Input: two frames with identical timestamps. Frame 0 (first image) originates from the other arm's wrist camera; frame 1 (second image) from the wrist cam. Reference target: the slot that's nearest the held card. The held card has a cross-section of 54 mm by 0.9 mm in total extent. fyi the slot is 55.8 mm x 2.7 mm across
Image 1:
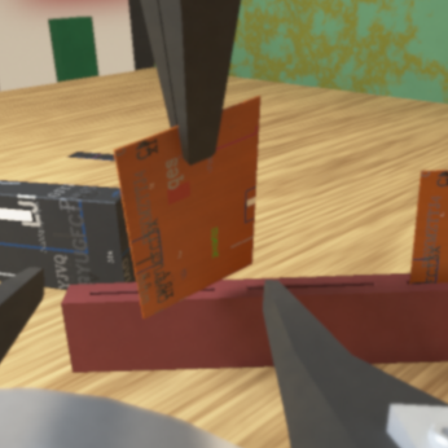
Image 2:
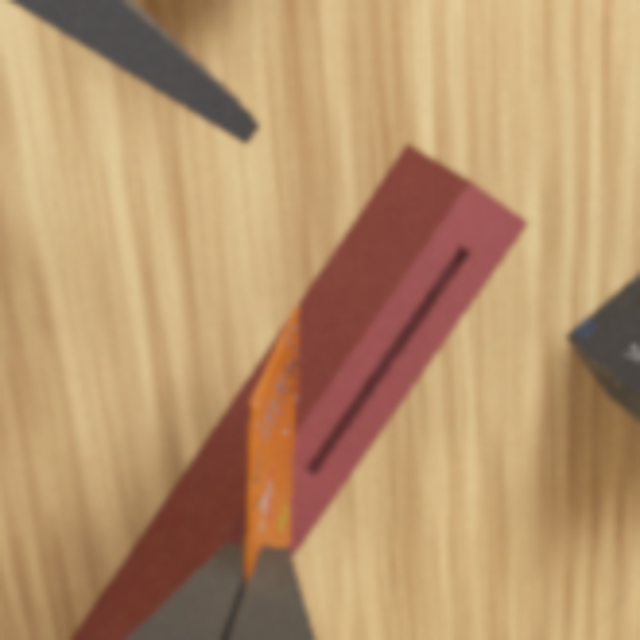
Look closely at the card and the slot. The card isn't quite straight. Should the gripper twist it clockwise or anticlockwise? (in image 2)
clockwise

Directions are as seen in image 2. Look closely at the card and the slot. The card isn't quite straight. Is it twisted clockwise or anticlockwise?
anticlockwise

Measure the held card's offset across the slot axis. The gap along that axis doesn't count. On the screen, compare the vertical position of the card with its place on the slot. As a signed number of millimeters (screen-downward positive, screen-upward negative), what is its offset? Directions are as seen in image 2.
+11 mm

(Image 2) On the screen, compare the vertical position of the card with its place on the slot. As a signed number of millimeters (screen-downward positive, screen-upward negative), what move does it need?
-11 mm

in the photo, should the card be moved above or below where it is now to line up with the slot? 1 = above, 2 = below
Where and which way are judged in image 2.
1

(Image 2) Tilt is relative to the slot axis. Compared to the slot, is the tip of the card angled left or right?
Right.

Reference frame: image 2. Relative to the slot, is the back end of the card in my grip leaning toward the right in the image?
No

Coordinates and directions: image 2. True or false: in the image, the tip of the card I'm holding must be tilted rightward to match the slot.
False

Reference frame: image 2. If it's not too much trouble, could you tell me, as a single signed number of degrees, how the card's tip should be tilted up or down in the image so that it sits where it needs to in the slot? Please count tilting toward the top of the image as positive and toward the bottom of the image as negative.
+11°

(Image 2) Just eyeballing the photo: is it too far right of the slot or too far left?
It's too far left.

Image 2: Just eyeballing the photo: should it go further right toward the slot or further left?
It should go further right.

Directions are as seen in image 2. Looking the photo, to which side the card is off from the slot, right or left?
Left
